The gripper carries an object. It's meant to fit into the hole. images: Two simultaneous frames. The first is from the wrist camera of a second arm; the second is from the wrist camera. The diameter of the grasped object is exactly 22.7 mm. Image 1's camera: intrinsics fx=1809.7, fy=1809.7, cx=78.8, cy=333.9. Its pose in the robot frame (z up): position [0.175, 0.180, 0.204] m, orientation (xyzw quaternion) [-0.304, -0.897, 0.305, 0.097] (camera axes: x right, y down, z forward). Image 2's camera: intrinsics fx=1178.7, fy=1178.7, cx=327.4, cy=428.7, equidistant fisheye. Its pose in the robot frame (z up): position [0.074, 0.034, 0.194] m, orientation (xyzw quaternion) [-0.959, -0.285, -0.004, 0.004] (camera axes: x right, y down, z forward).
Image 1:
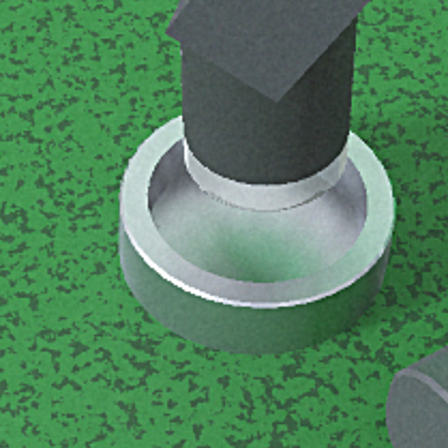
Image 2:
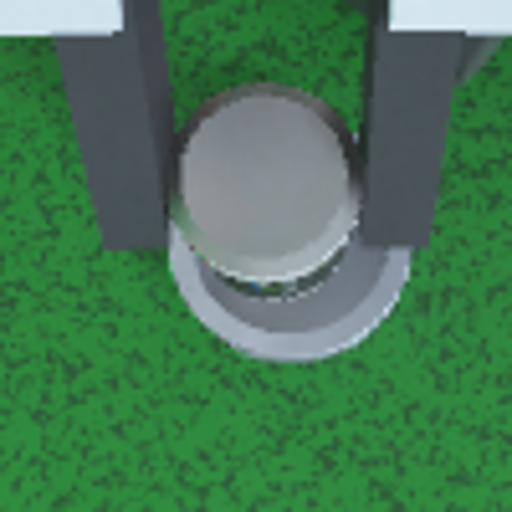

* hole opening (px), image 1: [257, 197]
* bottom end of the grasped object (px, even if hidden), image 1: [265, 160]
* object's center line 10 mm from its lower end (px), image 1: [266, 109]
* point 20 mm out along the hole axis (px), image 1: [267, 97]
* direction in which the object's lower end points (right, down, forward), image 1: [0.07, 0.61, 0.79]
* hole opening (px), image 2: [289, 234]
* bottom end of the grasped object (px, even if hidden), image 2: [274, 227]
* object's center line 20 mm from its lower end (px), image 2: [270, 210]
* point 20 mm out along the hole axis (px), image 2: [286, 210]
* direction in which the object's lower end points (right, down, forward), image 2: [-0.02, -0.05, 1.00]
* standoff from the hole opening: 5.5 mm
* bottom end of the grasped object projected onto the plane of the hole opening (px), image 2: [275, 234]
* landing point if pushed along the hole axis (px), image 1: [262, 186]

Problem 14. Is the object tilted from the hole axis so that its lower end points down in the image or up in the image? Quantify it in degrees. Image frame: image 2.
3 deg up

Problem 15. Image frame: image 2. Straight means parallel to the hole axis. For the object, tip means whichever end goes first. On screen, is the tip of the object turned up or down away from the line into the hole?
up

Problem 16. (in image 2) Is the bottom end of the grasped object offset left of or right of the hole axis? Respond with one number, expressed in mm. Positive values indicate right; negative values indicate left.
-2.2

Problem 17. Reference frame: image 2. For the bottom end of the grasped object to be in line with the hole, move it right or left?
right

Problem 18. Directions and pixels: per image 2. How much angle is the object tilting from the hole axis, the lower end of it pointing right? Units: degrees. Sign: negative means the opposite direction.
-1
